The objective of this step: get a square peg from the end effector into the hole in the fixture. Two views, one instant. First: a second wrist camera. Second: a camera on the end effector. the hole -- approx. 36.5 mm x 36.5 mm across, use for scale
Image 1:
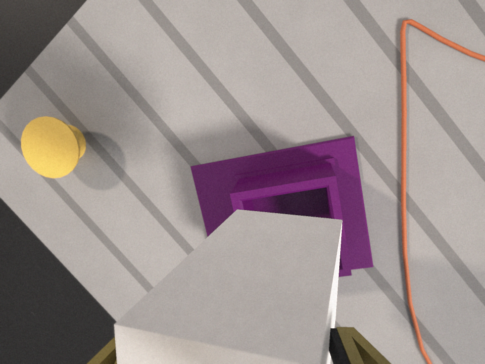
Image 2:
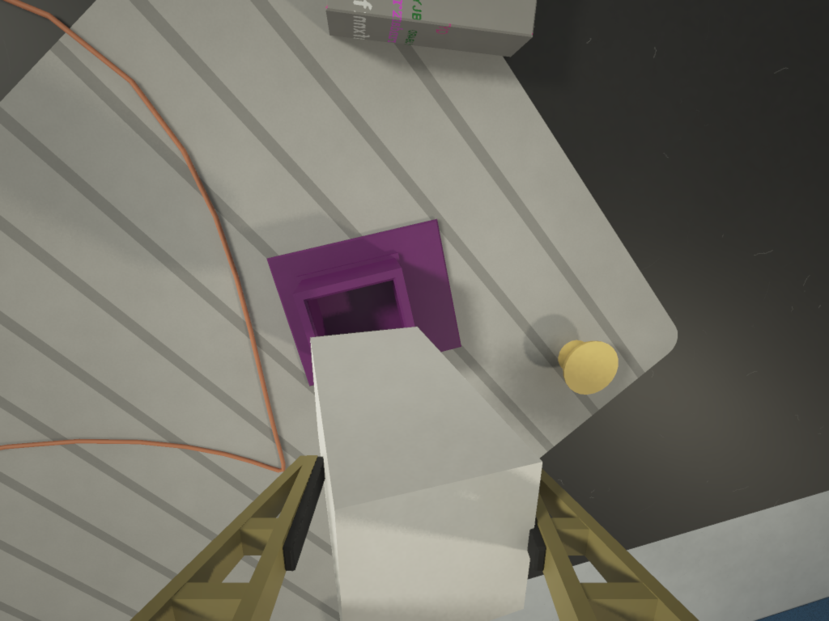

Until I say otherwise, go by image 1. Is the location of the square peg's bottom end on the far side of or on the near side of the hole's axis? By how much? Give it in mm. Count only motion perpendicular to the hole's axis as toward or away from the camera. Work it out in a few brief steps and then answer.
Image 1: tip at (285, 263), hole at (291, 234)
Image 2: tip at (367, 380), hole at (361, 331)
Let g be the gap along the axis, d the offset away from image 1's camera, and s the offset to the right in image 1
s ≈ -1.3 mm
In image 1 it looks 9.7 mm out along the axis: 0.37 g + 0.93 d + 0.01 s = 9.7
In image 2 it looks 16.5 mm out along the axis: 0.33 g - 0.94 d - 0.03 s = 16.5
Solving: g = 37.3 mm, d = -4.4 mm
Final answer: 4.4 mm to the near side
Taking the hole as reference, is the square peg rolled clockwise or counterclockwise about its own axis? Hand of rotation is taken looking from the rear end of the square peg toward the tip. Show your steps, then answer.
Across its tip, its midline runs from (236, 256) to (338, 270)
Matched to the hole, that would run from (237, 266) to (338, 260)
So it's rolled about 12° clockwise
Final answer: clockwise
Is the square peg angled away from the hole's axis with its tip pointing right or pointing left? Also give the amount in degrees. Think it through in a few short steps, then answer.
Tip at (285, 263)
30 mm back along its center line: (265, 310)
If it were straight, that would be at (282, 314)
The difference has a component of 17.6 px left
At about 3.8 px/mm, that's 17.6 / 3.8 = 4.6 mm
Its rear end leans asin(4.6 / 30) = 9° that way, so its tip points right
Final answer: 9 degrees right
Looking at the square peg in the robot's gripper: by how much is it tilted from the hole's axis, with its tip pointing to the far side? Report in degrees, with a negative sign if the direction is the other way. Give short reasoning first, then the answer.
Tip at (285, 263)
30 mm back along its center line: (265, 310)
If it were straight, that would be at (282, 314)
The difference has a component of 1.7 px to the near side
At about 3.34 px/mm, that's 1.7 / 3.34 = 0.5 mm
Its rear end leans asin(0.5 / 30) = 1° that way, so its tip points to the far side
Final answer: 1
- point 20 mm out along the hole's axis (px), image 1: (290, 254)
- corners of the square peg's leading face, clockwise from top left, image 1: (237, 209), (342, 219), (335, 318), (236, 301)
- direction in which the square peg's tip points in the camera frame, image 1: [0.30, -0.21, 0.93]
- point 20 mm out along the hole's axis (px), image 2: (362, 349)
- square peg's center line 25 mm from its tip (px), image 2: (384, 421)
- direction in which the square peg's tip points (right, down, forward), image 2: [-0.30, -0.29, 0.91]
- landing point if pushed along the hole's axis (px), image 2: (364, 341)
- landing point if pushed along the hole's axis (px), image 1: (288, 224)
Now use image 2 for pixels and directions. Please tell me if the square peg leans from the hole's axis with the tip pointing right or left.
left
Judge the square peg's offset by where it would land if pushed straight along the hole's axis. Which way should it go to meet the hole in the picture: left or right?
Left
